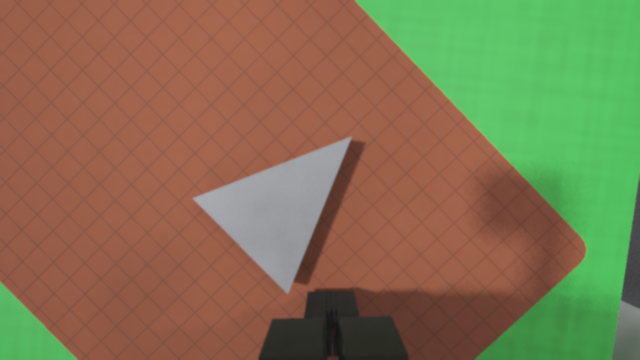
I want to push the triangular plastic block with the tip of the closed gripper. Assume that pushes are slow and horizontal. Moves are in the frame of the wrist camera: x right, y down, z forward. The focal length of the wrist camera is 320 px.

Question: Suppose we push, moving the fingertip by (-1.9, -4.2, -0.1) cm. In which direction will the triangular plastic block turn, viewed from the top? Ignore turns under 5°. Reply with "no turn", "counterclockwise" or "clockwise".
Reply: clockwise
